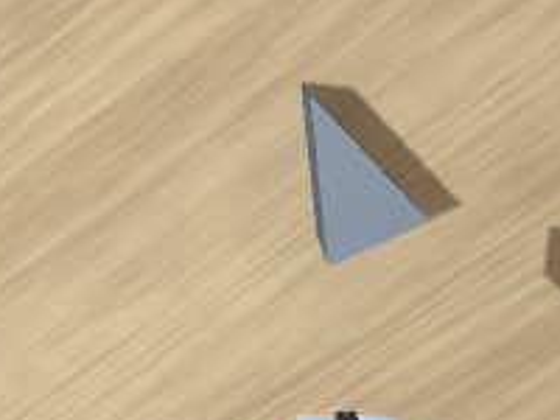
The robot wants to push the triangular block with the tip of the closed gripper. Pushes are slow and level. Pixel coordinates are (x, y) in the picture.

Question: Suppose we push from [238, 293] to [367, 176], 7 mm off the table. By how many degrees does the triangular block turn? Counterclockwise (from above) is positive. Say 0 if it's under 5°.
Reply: 56
